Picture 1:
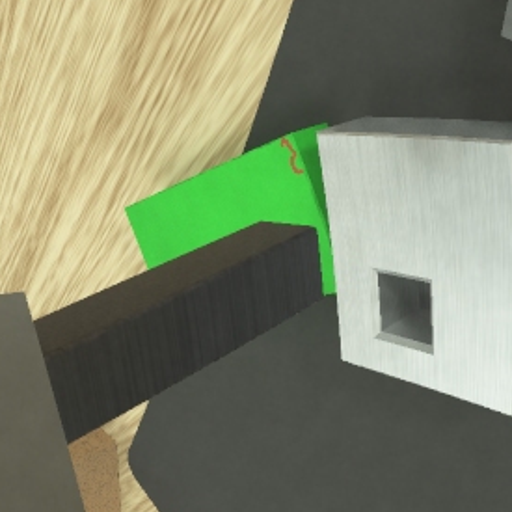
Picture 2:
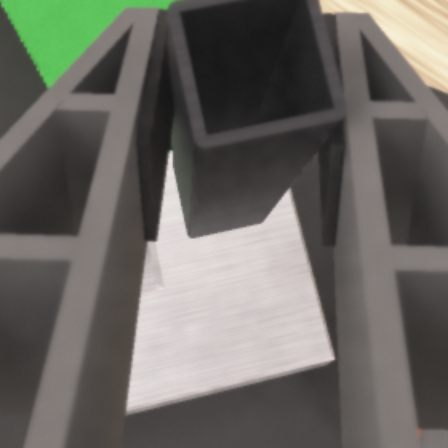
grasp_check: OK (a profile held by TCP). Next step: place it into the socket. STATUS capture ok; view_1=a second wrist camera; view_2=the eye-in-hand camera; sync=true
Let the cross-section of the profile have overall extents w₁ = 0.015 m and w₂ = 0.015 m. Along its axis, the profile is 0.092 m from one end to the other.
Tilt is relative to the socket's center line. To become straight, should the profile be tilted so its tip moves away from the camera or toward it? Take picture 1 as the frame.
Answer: It should be tilted so its tip moves toward the camera.

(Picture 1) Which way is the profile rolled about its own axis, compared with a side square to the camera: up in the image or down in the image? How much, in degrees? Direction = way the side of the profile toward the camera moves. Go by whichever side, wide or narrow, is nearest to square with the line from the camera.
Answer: down, 27 deg

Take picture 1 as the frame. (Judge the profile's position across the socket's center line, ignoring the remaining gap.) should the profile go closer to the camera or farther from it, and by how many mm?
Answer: farther from the camera, 11.7 mm

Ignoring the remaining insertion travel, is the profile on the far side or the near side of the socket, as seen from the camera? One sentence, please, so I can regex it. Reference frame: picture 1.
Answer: It is on the near side.

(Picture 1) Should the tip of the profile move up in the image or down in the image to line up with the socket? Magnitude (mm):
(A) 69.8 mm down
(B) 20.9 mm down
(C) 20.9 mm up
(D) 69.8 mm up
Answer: B

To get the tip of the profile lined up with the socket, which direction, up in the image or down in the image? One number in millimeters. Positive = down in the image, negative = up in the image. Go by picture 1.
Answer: 20.9

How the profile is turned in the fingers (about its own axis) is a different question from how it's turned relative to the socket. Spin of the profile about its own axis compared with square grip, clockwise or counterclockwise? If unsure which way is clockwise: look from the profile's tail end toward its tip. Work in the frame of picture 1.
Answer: counterclockwise

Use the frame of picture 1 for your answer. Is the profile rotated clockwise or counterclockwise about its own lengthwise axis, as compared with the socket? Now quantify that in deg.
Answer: 0 deg

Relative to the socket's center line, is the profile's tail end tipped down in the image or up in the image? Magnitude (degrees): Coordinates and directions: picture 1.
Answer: down, 2 deg

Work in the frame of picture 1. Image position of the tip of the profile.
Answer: (290,259)

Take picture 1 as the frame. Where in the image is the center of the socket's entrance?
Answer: (401,310)

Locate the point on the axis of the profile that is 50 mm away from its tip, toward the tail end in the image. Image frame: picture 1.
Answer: (104,353)

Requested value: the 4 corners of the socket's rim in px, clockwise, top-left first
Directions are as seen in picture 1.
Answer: (373,273), (426,284), (428,347), (377,333)

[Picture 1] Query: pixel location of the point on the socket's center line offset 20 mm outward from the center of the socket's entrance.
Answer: (352,339)

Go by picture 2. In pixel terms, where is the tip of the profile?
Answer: (218,192)

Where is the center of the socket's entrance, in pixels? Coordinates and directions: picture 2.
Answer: (114,256)

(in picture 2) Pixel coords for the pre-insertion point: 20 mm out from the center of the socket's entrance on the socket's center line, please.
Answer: (104,239)

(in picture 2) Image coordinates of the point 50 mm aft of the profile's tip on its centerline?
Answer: (233,141)

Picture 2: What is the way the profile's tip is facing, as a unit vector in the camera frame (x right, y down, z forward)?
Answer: [-0.06, 0.26, 0.96]

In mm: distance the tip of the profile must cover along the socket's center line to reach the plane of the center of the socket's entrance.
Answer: 36.8 mm

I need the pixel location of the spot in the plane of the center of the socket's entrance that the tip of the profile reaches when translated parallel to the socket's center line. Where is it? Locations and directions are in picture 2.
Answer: (218,230)

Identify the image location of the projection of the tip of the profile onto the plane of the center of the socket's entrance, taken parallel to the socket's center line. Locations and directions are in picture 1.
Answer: (392,212)
